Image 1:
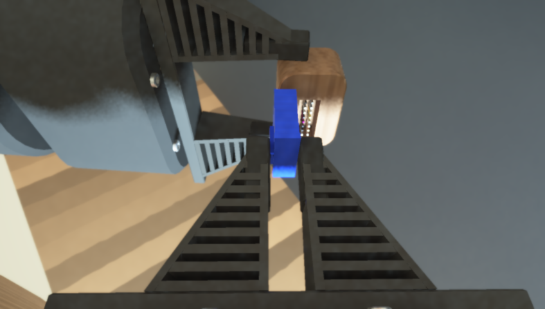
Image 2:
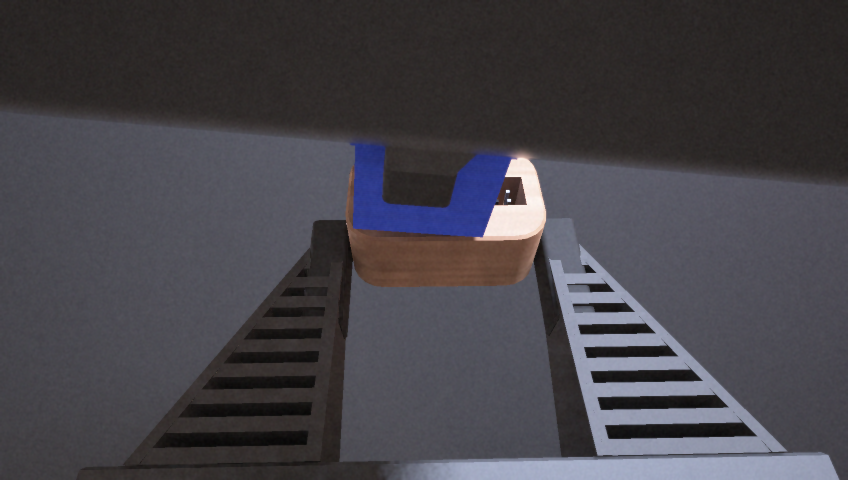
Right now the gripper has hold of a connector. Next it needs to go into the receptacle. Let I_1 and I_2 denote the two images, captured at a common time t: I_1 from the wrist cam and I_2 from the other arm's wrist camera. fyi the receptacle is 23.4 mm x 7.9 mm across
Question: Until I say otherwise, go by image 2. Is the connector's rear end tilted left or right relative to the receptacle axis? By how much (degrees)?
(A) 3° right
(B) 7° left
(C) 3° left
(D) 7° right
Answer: D

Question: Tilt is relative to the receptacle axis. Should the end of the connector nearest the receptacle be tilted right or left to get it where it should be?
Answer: right

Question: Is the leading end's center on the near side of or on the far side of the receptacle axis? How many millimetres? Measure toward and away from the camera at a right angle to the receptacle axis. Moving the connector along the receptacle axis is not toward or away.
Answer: near side, 11 mm

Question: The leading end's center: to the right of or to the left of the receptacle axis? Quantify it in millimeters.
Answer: left, 9 mm

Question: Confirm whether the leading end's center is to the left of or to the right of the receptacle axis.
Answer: left
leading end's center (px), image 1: (283, 110)
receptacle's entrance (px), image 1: (307, 122)
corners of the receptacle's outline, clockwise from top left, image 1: (299, 100), (320, 100), (313, 142), (295, 142)
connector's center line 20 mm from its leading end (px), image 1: (285, 156)
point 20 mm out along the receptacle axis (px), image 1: (312, 161)
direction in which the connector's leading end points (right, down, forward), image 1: [-0.01, -0.84, 0.54]
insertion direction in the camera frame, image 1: [-0.02, -0.77, 0.64]
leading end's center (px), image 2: (418, 217)
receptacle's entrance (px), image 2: (465, 191)
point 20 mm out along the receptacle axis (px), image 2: (475, 107)
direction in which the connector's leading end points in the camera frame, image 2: [-0.13, 0.61, 0.78]
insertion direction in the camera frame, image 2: [-0.01, 0.62, 0.78]
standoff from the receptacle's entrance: 4 mm
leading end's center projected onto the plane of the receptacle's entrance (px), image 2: (418, 230)
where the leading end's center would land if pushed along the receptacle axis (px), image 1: (283, 104)

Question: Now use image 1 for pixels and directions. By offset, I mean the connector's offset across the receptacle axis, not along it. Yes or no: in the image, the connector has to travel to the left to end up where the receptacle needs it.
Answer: No

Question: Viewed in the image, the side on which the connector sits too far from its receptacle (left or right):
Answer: Left
